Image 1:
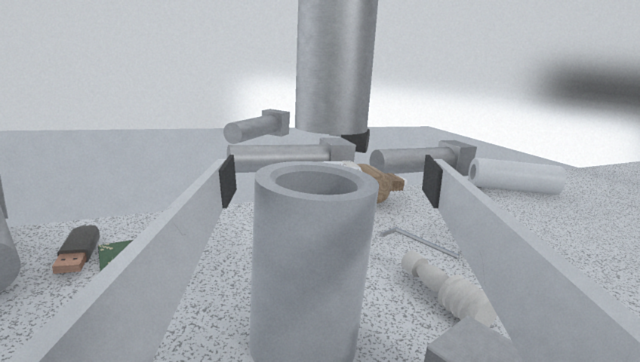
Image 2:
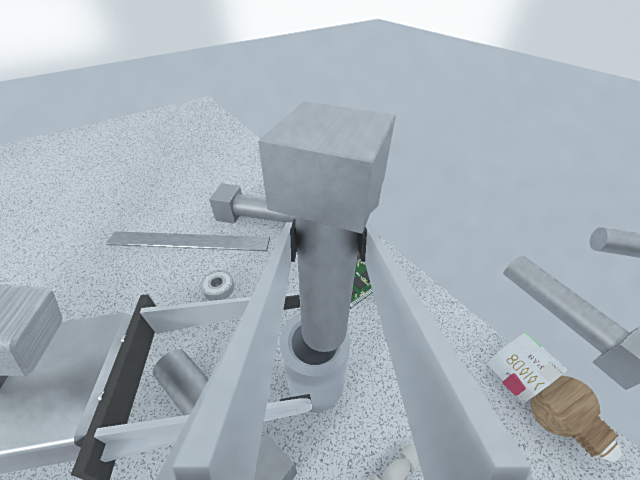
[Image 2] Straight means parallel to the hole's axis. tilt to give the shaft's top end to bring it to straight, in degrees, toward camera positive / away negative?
+2°
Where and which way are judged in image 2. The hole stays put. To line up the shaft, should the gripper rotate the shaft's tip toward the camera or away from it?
Rotate the tip 2° away from the camera.
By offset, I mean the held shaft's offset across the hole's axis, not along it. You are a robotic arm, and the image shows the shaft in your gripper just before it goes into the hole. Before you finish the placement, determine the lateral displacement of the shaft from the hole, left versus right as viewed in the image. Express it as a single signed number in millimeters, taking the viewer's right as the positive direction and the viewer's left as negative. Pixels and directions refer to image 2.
+5.5 mm
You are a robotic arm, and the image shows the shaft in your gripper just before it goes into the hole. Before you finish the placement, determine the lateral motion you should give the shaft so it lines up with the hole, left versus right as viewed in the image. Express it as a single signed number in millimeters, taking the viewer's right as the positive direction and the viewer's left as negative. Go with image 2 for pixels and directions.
-5.5 mm
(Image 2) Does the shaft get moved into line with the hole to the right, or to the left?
left
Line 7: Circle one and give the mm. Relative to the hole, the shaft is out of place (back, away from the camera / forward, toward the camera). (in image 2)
Forward, toward the camera, 2.8 mm
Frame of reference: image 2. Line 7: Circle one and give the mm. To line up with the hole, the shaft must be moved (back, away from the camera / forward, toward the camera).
Back, away from the camera, 2.8 mm
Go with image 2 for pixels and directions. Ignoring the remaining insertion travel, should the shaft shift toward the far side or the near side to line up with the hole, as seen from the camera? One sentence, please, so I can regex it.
It should shift toward the far side.
